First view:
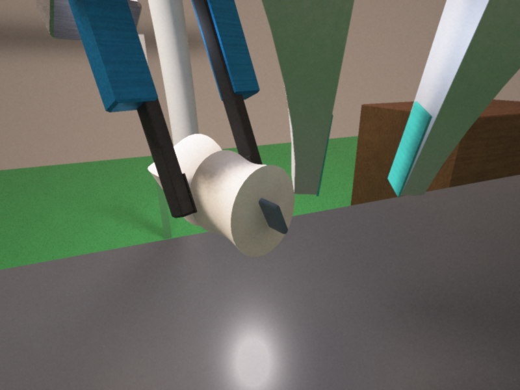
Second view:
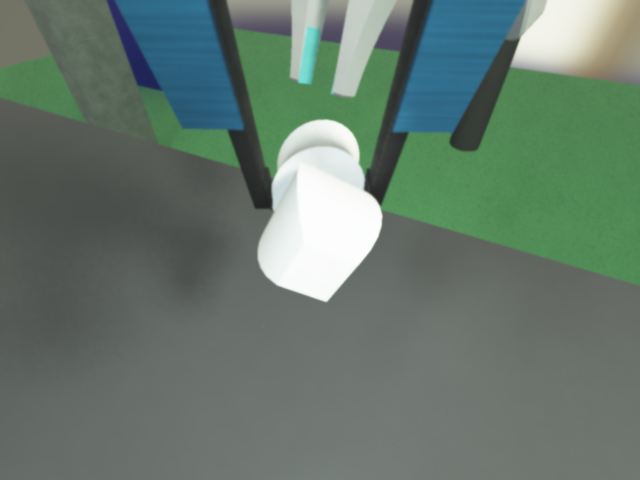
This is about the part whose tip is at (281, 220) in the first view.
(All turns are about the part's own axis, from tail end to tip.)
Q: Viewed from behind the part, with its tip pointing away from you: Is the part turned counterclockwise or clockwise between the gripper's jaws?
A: Clockwise
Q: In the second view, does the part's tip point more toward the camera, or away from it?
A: Away
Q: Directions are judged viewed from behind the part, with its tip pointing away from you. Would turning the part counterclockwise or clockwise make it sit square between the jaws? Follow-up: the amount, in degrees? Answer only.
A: Counterclockwise, 27.2 degrees
